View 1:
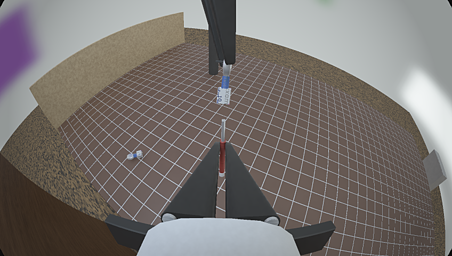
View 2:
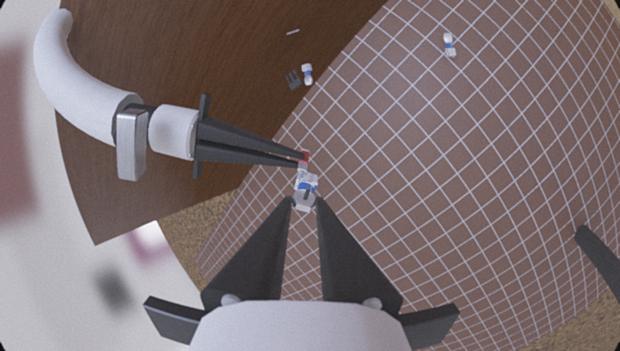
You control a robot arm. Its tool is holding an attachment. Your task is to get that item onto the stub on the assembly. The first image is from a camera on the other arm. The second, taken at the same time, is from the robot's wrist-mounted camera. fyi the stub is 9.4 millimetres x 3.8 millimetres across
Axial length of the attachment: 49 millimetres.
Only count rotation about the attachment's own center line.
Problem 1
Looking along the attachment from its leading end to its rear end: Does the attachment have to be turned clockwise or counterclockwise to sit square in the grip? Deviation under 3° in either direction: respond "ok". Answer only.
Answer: clockwise
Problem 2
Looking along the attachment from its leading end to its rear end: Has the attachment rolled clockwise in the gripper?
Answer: no
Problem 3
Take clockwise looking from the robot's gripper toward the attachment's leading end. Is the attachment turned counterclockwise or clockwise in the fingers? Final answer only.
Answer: clockwise
